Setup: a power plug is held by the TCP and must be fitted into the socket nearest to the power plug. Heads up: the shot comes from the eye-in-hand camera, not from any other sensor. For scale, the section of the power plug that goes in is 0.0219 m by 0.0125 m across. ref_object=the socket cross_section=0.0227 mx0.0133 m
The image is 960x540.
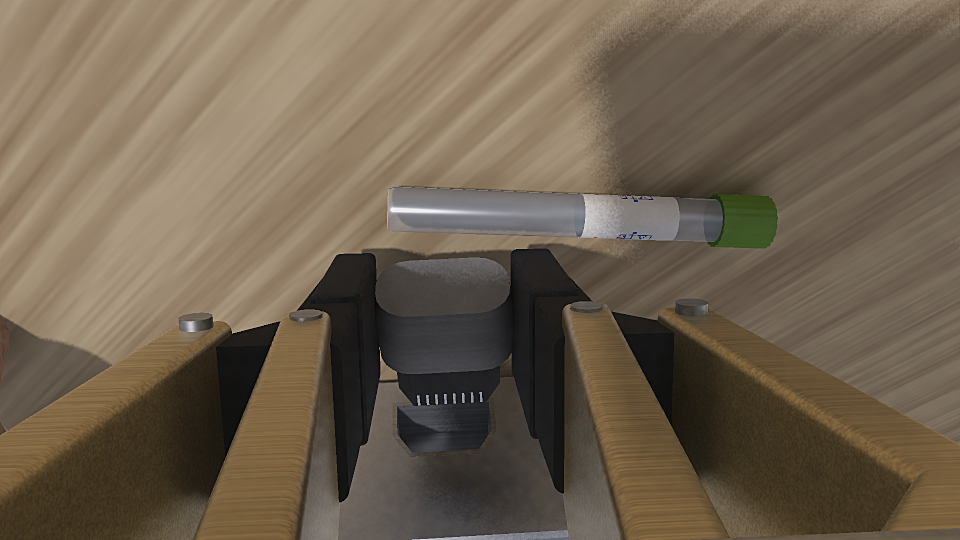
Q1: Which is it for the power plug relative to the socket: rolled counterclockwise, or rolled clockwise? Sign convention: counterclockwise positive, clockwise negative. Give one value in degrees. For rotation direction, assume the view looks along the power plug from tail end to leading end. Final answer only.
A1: -1
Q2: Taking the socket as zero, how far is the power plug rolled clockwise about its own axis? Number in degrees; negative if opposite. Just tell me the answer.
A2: 1
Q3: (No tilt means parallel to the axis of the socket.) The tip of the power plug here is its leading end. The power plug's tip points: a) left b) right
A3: b
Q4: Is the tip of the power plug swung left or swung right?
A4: It's swung right.
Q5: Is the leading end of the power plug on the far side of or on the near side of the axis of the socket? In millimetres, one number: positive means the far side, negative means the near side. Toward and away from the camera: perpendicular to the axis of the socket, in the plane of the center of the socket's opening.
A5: -3.8
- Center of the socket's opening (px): [444, 427]
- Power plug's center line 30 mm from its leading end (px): [442, 286]
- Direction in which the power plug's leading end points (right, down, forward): [0.02, 0.70, 0.71]
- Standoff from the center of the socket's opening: 23.6 mm
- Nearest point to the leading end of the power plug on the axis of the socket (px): [443, 367]
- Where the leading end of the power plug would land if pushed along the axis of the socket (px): [450, 440]
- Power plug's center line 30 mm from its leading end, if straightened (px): [448, 288]
